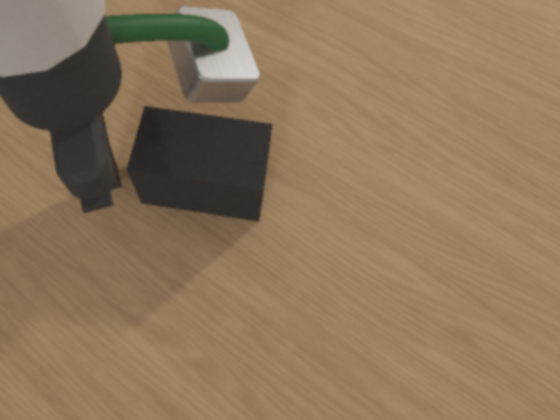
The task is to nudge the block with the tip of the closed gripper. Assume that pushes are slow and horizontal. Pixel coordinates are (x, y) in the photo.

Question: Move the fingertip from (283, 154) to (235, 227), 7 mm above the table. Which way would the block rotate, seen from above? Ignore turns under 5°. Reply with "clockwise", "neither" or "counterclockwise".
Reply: clockwise
